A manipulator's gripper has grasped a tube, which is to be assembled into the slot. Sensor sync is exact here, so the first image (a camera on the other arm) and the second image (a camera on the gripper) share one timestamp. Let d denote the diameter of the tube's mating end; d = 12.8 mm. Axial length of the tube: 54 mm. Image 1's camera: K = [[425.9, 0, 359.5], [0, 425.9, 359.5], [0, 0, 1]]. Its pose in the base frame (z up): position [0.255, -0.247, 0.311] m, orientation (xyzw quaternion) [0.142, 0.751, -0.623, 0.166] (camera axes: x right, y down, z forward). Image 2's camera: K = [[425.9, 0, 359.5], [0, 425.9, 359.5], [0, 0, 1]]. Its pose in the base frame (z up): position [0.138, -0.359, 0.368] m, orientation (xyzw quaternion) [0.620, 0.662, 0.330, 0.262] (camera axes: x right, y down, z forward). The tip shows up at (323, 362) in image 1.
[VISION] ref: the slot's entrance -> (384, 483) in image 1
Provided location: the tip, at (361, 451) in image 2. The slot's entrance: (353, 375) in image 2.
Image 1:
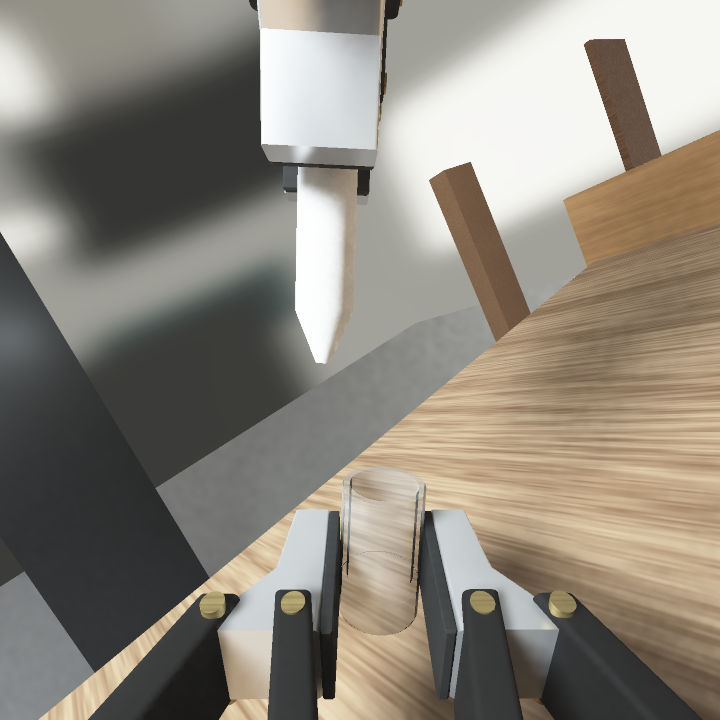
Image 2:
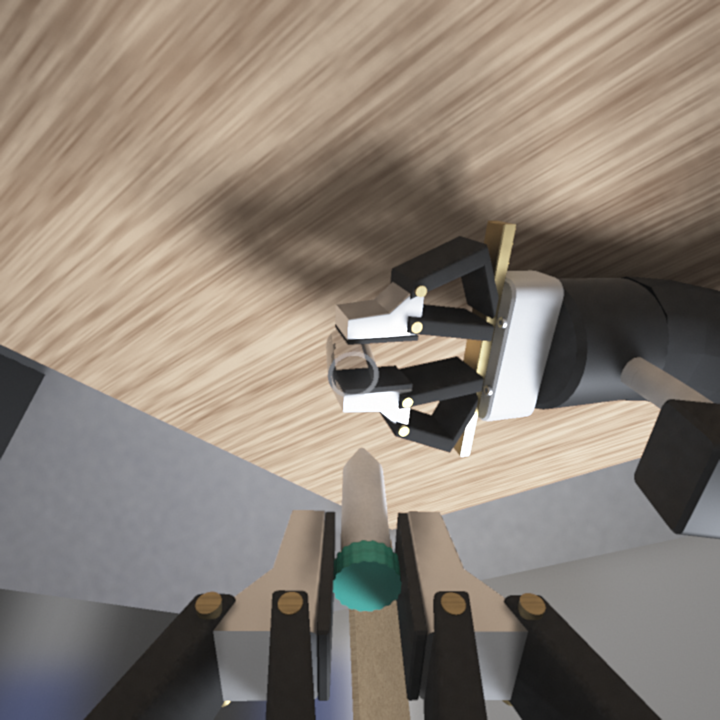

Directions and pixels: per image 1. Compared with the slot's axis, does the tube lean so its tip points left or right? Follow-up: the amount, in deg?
0 degrees
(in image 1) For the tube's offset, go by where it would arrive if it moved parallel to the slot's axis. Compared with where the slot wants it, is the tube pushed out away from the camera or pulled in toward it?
Pulled in
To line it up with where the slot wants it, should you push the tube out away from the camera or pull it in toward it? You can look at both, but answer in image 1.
Push out
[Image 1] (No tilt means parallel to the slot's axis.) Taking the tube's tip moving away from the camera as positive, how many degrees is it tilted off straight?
-5°
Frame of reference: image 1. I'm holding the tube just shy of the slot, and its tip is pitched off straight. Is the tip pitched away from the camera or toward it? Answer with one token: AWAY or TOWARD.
TOWARD
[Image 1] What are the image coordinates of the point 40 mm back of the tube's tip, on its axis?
(327, 178)
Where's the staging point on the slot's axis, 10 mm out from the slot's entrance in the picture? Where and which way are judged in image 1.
(386, 444)
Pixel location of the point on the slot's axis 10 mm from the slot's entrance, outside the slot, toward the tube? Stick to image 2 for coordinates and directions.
(355, 386)
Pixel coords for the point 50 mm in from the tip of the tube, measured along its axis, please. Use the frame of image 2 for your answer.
(366, 573)
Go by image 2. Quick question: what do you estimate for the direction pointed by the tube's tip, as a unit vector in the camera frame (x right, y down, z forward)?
[-0.02, -0.38, 0.93]
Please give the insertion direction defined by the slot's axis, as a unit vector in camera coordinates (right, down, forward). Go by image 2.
[-0.10, -0.38, 0.92]
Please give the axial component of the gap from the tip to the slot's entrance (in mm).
30 mm
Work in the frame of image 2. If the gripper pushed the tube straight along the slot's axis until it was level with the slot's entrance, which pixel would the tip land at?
(354, 410)
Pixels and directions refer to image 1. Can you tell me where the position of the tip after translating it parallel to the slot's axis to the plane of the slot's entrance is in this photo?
(319, 484)
